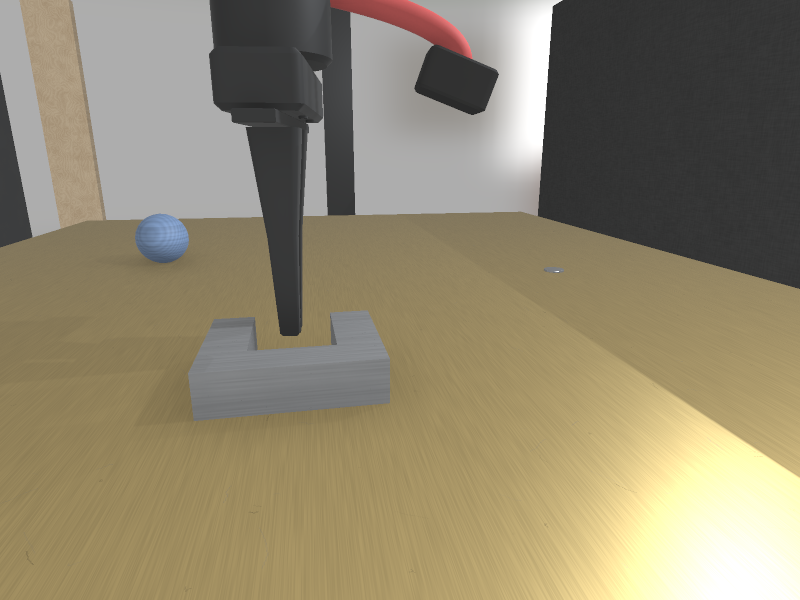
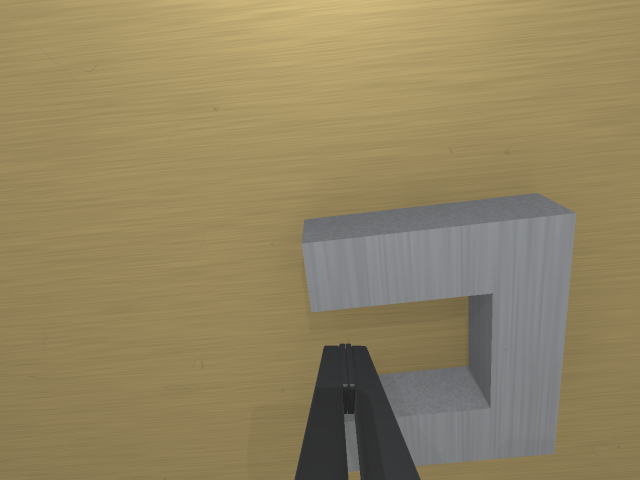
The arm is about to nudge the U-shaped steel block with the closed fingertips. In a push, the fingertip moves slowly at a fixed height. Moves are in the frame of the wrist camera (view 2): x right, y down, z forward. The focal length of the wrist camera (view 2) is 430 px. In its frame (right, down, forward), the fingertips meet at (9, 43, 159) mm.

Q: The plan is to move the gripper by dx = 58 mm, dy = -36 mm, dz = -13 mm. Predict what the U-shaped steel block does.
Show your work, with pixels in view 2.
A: The push goes from (344, 356) to (518, 262).
In view 2, it goes mostly right.
The center of mass is at (449, 337). Projected to the push's height, it's at (452, 342).
The push's line passes above the center of mass.
Pushing right, above the center of mass, turns it clockwise.
Answer: It slides, and turns clockwise by about 15° (seen from above).

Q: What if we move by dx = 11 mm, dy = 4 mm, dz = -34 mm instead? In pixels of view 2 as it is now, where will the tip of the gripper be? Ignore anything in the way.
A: (389, 402)

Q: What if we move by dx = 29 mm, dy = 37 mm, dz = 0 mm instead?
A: (421, 455)

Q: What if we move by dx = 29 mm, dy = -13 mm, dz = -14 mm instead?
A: (431, 328)

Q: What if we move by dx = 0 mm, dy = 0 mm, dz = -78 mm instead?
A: (367, 466)

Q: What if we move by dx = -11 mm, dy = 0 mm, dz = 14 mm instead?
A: (315, 347)

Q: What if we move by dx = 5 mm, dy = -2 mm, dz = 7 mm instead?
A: (356, 347)
